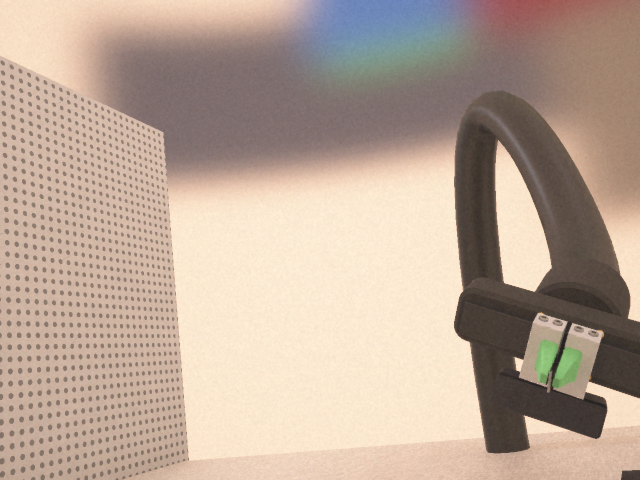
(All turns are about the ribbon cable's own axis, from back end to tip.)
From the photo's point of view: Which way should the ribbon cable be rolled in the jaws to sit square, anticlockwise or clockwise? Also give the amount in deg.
10° clockwise
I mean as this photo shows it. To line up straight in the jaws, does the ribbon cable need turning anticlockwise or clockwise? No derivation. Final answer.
Clockwise
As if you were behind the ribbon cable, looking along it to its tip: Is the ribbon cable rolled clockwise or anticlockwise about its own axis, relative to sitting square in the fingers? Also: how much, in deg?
10° clockwise
